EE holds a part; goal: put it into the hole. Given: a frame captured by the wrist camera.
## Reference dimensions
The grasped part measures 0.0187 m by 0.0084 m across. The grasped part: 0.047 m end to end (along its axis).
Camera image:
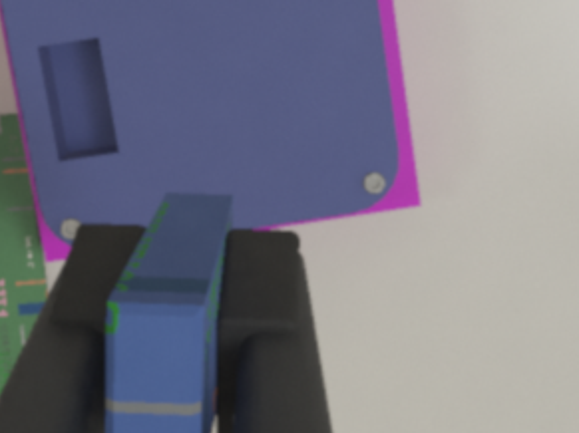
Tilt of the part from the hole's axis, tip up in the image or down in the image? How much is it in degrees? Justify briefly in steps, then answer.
Tip at (198, 264)
30 mm back along its center line: (173, 343)
If it were straight, that would be at (181, 342)
The difference has a component of 1.0 px down in the image
At about 9.44 px/mm, that's 1.0 / 9.44 = 0.1 mm
Its rear end leans asin(0.1 / 30) = 0° that way
=> 0 deg
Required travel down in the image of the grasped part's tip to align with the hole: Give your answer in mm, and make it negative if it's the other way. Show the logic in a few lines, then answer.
Tip at (198, 264), hole at (78, 100)
Gap along the axis ≈ 72.1 mm
Pushed straight in, it lands at (221, 162)
Its miss has a component of 63.3 px down in the image
Scale that way ≈ 5.32 px/mm
Offset = 63.3 / 5.32 = 11.9 mm
=> -11.9
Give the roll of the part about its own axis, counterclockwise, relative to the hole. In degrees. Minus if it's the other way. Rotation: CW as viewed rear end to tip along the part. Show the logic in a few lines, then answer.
Across its tip, its midline runs from (172, 263) to (225, 265)
Matched to the hole, that would run from (172, 268) to (225, 260)
So it's rolled about 11° clockwise
=> -11
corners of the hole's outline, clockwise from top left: (37, 46), (98, 37), (119, 152), (58, 161)
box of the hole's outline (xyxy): [37, 37, 119, 161]
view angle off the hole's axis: 12 deg
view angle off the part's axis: 16 deg
